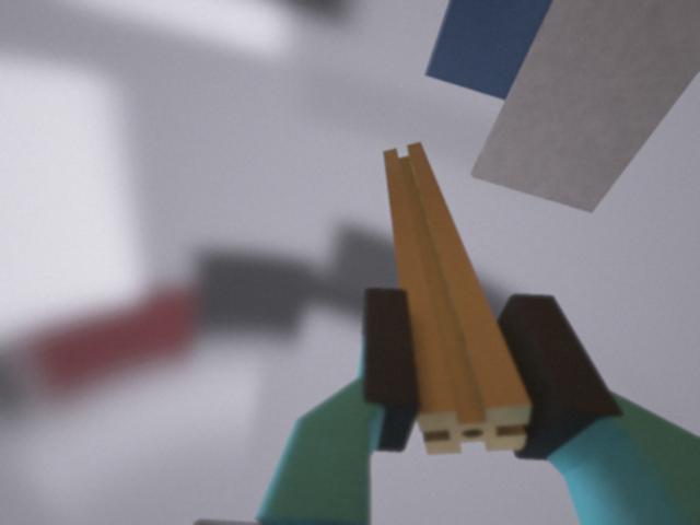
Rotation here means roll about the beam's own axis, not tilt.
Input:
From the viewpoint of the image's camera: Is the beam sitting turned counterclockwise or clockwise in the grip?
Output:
counterclockwise
